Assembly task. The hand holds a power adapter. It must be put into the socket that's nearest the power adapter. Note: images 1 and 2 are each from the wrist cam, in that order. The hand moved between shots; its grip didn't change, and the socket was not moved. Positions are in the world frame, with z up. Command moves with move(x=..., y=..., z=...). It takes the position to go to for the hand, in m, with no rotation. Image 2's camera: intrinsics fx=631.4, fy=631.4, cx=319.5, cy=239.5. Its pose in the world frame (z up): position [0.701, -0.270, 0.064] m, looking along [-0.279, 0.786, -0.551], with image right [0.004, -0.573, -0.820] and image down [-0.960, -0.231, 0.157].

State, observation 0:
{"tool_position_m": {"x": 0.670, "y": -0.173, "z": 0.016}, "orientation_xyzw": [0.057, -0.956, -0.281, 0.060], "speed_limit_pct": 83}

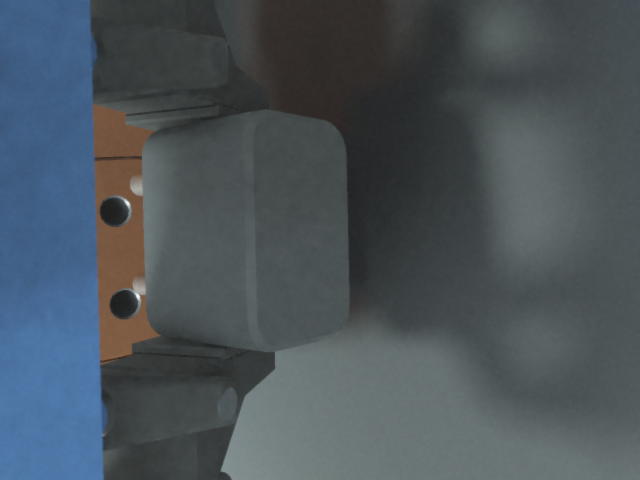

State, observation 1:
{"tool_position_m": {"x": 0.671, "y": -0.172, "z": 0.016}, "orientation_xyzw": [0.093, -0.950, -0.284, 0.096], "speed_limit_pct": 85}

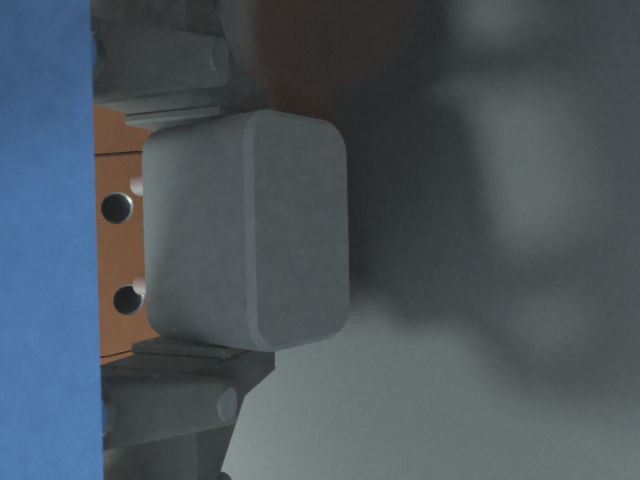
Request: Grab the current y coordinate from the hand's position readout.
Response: -0.172 m
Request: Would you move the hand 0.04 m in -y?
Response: move(x=0.671, y=-0.212, z=0.016)
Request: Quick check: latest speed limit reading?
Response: 85%
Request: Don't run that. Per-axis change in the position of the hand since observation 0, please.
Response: {"x": 0.001, "y": 0.001, "z": 0.000}
